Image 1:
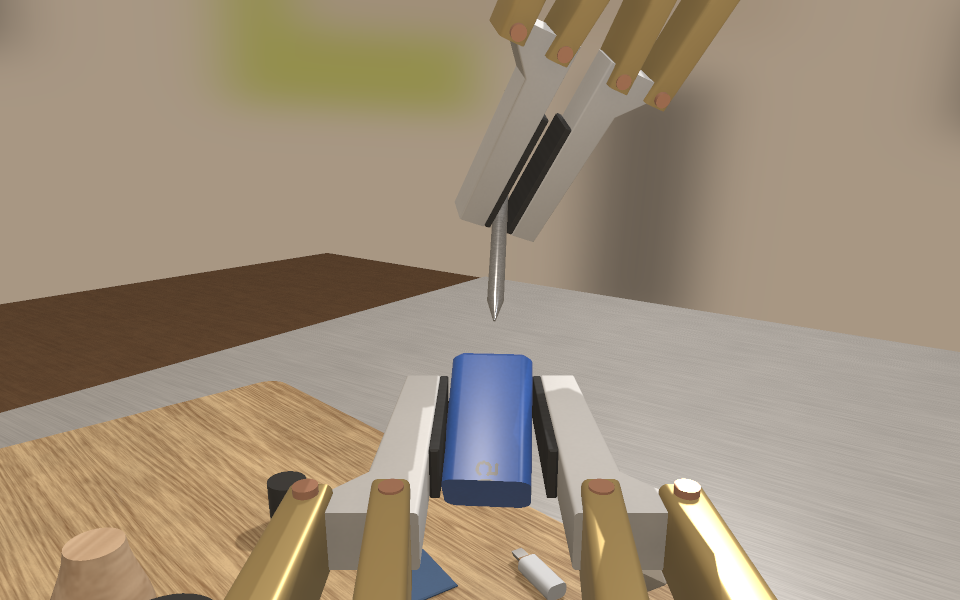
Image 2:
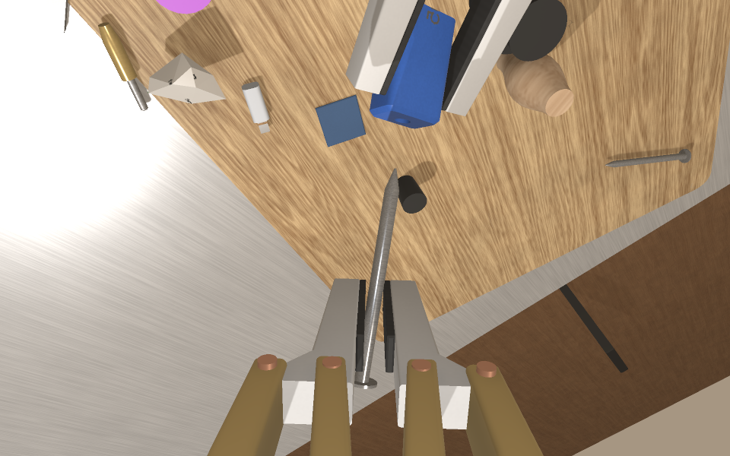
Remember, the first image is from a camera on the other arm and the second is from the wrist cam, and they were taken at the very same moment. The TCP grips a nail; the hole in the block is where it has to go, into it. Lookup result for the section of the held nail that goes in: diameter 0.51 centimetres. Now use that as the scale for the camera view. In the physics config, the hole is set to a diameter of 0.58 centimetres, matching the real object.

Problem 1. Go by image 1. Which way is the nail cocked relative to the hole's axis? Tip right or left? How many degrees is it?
0 degrees
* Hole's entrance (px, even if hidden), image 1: (492, 369)
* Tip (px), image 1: (494, 320)
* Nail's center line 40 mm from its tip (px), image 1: (499, 224)
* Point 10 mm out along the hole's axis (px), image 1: (493, 339)
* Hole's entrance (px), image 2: (402, 121)
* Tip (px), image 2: (395, 168)
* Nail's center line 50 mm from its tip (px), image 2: (372, 310)
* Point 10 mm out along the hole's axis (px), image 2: (398, 149)
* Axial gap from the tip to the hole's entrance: 16.7 mm
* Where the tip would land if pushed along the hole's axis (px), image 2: (403, 121)
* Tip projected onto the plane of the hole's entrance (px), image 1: (491, 368)
